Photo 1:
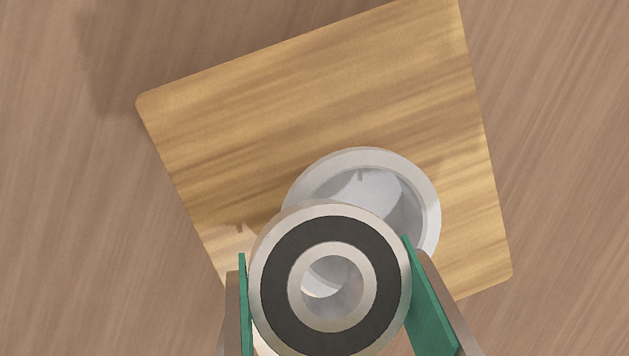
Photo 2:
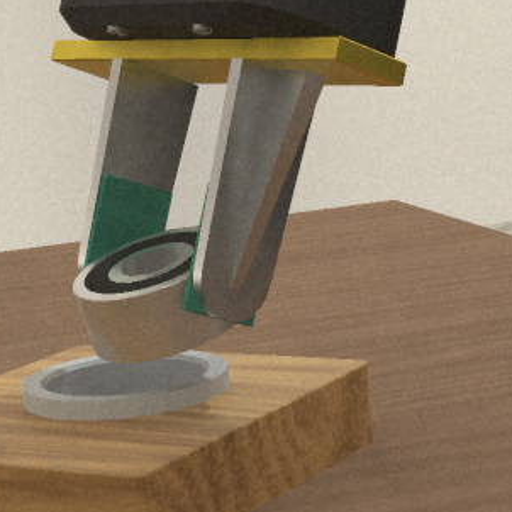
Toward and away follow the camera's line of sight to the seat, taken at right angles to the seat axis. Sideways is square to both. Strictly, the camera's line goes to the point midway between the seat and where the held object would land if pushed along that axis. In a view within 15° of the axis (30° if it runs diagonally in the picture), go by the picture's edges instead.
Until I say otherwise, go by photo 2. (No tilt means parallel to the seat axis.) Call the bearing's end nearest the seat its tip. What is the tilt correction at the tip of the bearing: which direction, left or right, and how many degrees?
Left, 13°
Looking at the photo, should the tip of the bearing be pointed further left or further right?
It should be pointed further left.
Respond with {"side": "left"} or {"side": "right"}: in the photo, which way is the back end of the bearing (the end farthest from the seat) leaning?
{"side": "left"}
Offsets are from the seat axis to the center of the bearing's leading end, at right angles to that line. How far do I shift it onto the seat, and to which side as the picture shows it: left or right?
13 mm to the left
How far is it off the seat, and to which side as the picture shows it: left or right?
13 mm to the right
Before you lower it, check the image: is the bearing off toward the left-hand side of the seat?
No
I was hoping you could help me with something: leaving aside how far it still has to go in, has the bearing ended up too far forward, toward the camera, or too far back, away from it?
forward
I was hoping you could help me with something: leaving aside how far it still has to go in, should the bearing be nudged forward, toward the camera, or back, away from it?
back
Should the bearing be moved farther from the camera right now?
Yes
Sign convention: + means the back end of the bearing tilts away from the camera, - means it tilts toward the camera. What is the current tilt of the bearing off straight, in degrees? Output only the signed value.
-10
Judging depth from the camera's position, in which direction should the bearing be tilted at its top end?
Away from the camera's position
